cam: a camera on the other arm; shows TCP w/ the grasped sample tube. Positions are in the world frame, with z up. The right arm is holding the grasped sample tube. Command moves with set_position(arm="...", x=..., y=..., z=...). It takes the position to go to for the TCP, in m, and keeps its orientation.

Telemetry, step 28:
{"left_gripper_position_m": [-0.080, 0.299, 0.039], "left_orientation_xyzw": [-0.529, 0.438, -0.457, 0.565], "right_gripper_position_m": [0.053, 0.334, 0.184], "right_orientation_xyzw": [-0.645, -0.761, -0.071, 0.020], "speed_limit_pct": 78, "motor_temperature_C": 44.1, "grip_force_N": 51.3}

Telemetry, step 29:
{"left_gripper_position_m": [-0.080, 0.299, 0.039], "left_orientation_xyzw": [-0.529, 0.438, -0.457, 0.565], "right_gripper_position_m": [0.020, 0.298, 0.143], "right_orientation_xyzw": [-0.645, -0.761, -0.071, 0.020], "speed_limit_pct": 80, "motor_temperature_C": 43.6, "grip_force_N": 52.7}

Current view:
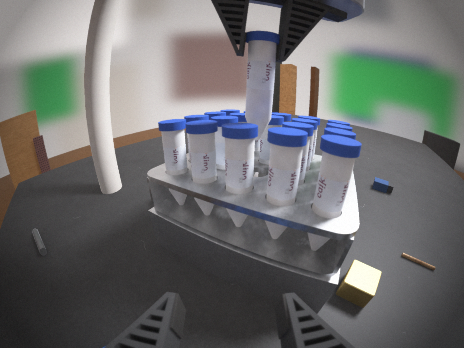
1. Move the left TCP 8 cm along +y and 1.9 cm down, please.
set_position(arm="left", x=-0.080, y=0.379, z=0.020)

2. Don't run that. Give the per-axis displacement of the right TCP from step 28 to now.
[-0.033, -0.036, -0.041]
